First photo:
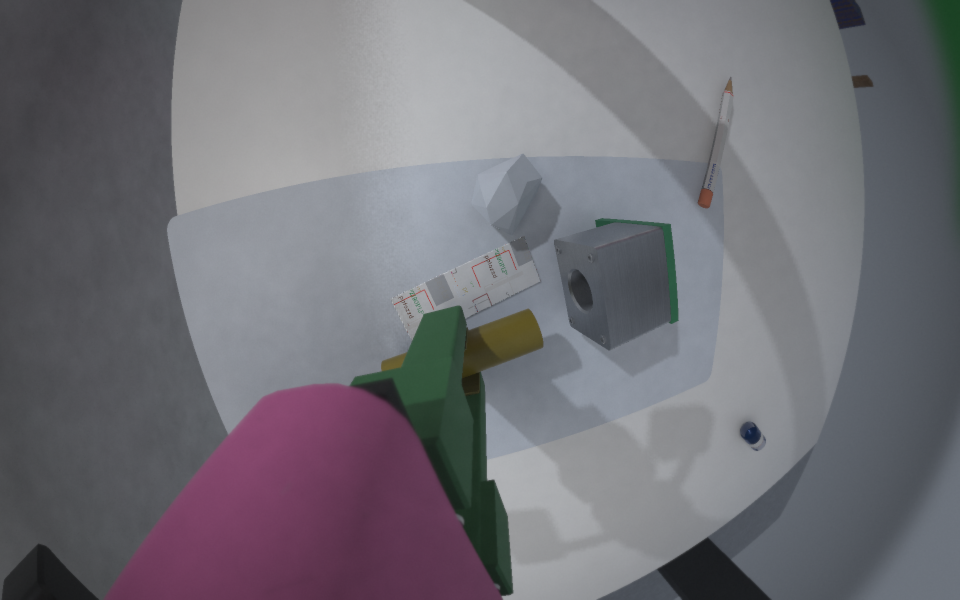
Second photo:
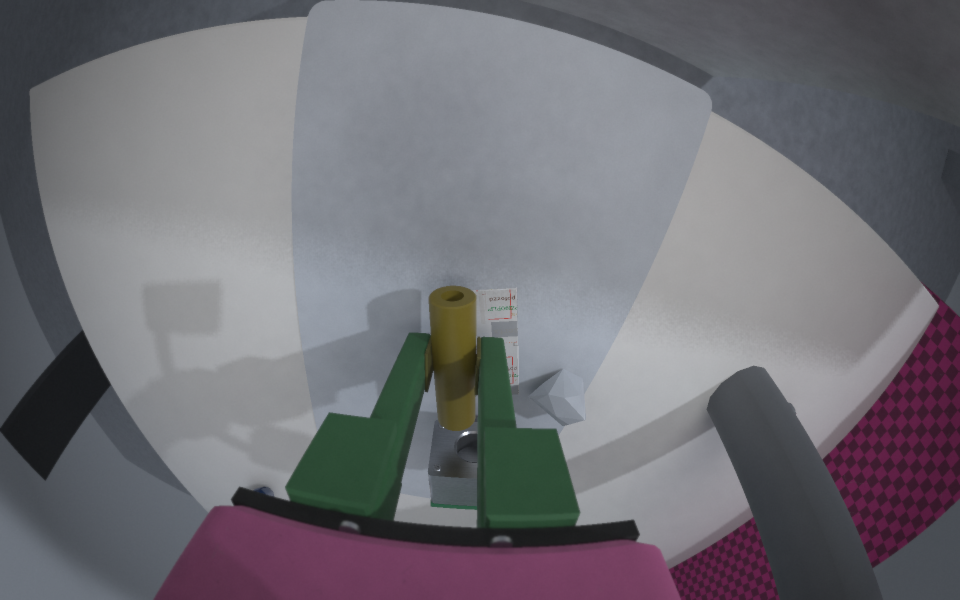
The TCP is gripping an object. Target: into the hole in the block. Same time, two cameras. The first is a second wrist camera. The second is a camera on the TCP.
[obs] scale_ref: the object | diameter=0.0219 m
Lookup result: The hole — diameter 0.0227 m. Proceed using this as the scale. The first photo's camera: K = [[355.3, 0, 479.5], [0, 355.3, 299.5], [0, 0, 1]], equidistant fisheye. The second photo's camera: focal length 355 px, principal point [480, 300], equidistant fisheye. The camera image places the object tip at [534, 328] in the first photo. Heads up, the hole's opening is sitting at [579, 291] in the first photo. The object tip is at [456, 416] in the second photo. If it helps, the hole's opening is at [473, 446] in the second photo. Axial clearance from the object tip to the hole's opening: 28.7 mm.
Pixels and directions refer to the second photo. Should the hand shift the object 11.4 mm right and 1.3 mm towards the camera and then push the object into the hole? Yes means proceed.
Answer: No. Tilt the object's back end 2.5° right and 4.2° towards the camera, pivoting on its tip. Then make that move, and guide it straight in.
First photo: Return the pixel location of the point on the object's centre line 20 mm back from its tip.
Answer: [498, 341]
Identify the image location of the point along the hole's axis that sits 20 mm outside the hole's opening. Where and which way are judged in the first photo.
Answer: [546, 303]
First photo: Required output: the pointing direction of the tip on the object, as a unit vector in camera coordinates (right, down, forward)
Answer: [0.94, -0.33, 0.10]
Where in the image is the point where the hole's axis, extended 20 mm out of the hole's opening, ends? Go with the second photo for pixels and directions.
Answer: [475, 428]
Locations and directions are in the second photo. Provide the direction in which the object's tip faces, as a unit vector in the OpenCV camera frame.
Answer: [-0.02, 0.88, 0.48]
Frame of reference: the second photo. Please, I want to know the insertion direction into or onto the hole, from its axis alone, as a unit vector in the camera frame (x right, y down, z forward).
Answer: [-0.06, 0.84, 0.54]
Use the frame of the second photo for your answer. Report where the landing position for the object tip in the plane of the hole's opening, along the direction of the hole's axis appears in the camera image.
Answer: [456, 443]
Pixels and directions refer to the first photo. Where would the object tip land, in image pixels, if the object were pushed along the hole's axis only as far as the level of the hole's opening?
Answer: [581, 310]
